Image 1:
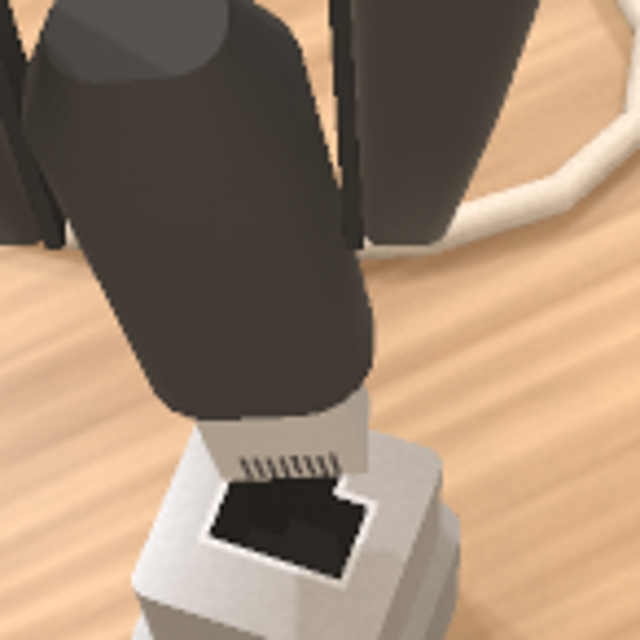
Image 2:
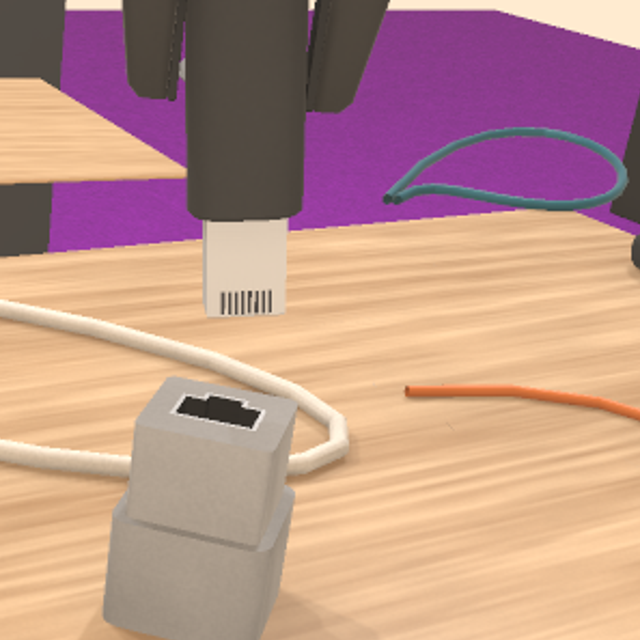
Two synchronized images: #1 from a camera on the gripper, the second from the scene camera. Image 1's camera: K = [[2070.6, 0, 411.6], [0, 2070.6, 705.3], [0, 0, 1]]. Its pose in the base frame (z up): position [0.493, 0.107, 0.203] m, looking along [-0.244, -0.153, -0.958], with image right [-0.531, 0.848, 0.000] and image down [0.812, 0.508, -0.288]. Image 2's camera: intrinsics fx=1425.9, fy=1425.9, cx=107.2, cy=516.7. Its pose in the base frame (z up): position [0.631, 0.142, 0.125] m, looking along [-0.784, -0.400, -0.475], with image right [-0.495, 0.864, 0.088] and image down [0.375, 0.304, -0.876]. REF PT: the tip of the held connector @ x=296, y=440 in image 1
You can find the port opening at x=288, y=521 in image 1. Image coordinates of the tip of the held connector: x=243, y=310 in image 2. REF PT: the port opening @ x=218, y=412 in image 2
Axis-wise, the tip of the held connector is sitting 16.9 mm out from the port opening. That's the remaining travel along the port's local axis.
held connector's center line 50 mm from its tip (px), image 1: x=145, y=47
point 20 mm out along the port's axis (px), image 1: x=273, y=425
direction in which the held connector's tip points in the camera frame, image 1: [0.12, 0.32, 0.94]
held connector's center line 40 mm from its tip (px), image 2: x=246, y=32
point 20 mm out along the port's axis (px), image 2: x=235, y=290
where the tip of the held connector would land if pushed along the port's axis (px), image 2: x=229, y=412
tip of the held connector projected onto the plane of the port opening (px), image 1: x=307, y=520
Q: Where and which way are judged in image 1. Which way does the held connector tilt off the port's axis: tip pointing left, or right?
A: right
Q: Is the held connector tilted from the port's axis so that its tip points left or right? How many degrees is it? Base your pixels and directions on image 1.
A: right, 6 degrees
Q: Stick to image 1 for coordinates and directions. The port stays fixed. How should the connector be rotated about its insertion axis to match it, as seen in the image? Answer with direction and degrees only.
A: clockwise 20 degrees
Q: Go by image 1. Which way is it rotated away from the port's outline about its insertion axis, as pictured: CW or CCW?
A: CCW
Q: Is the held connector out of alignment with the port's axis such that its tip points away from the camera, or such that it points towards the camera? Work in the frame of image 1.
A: towards
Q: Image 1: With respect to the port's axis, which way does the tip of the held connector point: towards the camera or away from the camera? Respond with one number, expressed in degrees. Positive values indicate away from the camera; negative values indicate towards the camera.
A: -3
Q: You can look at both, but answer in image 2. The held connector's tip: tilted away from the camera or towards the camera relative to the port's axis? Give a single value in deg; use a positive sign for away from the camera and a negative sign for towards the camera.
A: -1
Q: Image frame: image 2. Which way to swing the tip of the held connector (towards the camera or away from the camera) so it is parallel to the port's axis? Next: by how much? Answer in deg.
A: away, 1 degree
